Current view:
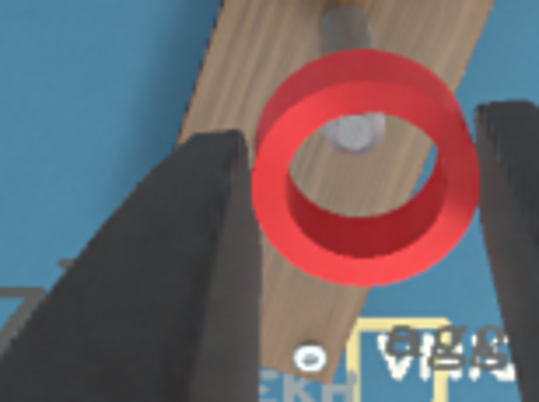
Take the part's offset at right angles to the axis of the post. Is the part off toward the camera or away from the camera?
away from the camera
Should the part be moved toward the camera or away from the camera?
toward the camera
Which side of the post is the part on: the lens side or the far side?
the far side
